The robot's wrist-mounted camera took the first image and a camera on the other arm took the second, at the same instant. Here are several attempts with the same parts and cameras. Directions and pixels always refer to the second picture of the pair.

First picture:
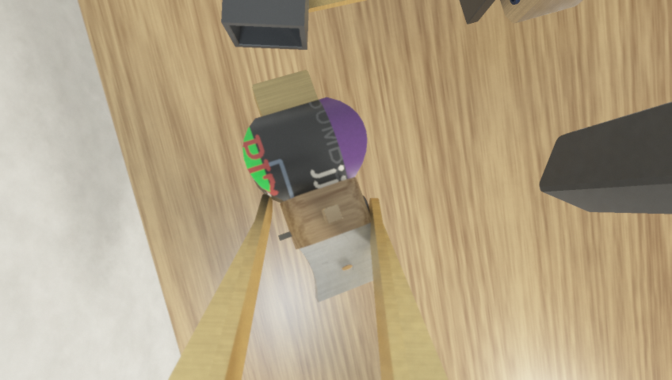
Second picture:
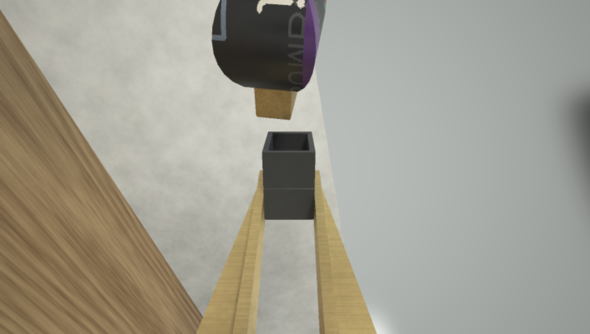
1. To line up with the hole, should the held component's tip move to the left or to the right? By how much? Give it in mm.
3.4 mm right

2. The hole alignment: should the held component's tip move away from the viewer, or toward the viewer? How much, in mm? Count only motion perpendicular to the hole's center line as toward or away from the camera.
3.9 mm away

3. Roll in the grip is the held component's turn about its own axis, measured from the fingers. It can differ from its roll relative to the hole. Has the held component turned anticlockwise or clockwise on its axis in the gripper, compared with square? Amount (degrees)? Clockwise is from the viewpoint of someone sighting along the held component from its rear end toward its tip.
7° clockwise

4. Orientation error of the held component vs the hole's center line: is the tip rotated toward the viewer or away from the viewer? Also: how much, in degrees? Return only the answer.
22° away

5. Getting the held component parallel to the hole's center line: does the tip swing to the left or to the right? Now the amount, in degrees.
1° right

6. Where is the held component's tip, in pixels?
(278, 103)

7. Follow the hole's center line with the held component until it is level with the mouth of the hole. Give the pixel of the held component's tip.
(279, 144)

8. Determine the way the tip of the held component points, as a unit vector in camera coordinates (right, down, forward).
[-0.02, 0.73, 0.68]

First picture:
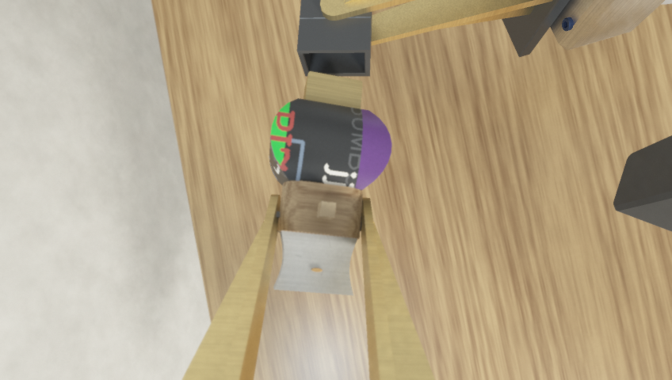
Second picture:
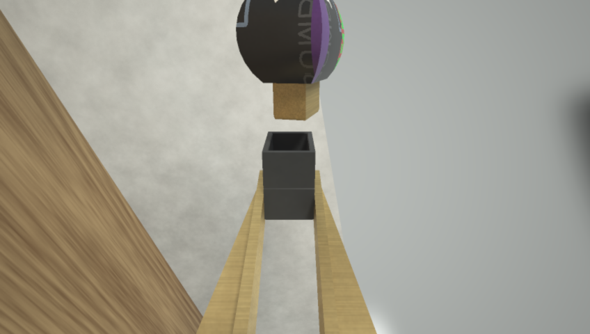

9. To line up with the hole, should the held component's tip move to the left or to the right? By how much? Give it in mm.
2.9 mm left

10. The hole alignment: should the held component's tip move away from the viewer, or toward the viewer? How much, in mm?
0.0 mm

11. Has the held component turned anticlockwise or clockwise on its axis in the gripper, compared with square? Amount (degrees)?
10° clockwise

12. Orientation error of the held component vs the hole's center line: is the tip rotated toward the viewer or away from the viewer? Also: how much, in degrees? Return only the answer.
2° toward

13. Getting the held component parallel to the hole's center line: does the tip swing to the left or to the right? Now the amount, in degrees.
0°

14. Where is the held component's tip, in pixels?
(297, 115)

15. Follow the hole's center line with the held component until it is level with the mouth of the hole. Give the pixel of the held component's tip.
(297, 140)

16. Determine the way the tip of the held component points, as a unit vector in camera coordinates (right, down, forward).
[0.01, 0.94, 0.33]

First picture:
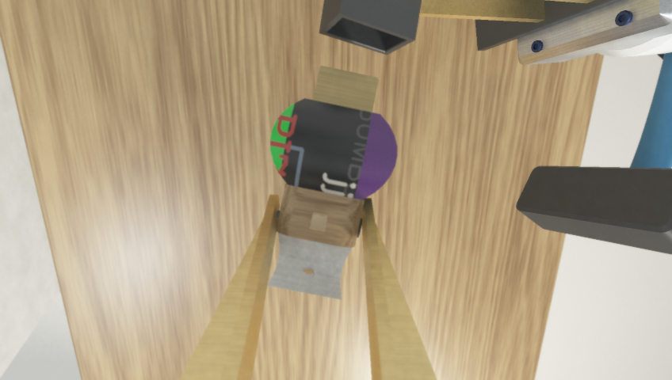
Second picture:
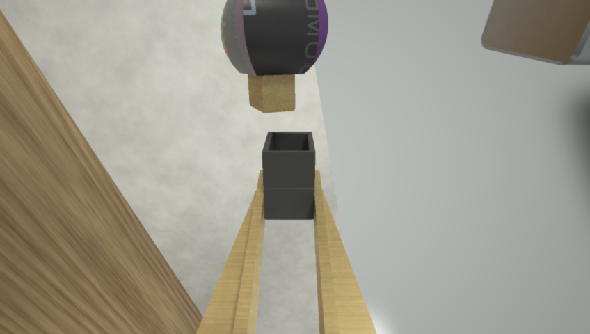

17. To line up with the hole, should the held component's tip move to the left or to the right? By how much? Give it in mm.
6.0 mm right

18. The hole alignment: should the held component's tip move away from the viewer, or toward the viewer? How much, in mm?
1.3 mm toward

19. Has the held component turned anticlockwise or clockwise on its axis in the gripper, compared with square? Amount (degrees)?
0°

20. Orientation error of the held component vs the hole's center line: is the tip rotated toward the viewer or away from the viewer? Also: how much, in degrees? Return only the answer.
3° toward

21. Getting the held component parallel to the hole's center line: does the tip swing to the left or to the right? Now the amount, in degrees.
1° left

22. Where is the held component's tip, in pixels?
(271, 108)

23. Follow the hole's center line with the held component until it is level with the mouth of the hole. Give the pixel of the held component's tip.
(272, 139)

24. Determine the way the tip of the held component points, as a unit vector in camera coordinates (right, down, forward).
[0.02, 0.95, 0.32]

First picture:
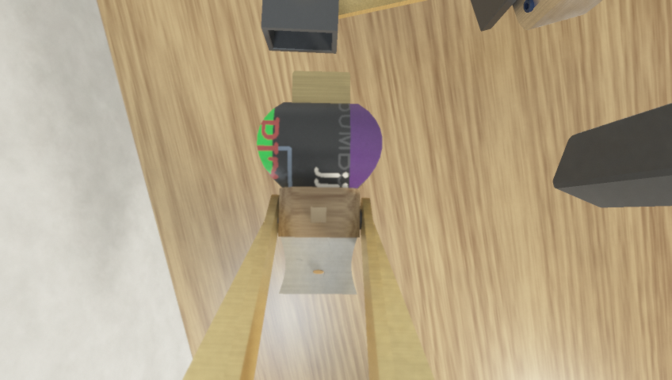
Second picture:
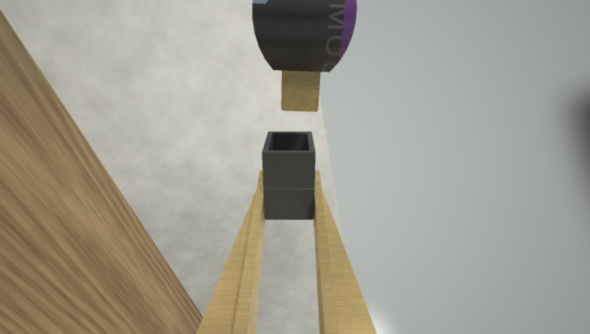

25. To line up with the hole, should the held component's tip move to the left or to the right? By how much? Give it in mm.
3.2 mm left

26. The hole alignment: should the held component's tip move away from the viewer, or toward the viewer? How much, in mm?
7.5 mm away

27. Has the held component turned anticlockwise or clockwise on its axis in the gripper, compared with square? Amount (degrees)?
0°

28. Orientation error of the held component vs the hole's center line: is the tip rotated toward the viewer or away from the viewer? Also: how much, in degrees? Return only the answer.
1° away

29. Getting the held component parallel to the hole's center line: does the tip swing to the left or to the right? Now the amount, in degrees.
2° right

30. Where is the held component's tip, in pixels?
(299, 105)

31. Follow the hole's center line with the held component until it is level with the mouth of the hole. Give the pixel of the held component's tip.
(299, 147)

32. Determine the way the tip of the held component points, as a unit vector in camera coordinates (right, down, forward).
[-0.03, 0.92, 0.38]
